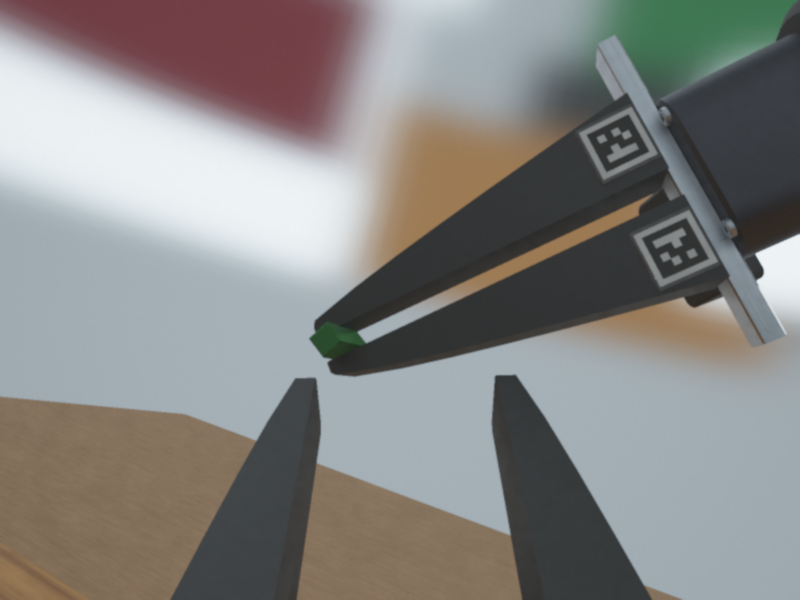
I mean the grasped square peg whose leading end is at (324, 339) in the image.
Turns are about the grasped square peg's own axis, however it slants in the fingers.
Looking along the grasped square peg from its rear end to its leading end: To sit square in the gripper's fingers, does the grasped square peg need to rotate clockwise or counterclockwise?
counterclockwise

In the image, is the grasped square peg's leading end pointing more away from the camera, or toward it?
toward

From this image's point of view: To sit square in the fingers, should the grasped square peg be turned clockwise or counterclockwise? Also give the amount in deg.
16.5 degrees clockwise
